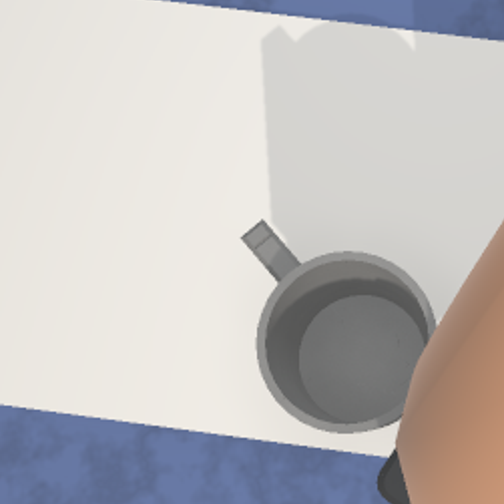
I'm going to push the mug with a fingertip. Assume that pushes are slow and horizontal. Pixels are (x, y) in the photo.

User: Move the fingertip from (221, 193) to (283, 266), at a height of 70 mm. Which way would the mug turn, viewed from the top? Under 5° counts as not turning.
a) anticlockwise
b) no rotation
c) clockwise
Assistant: b
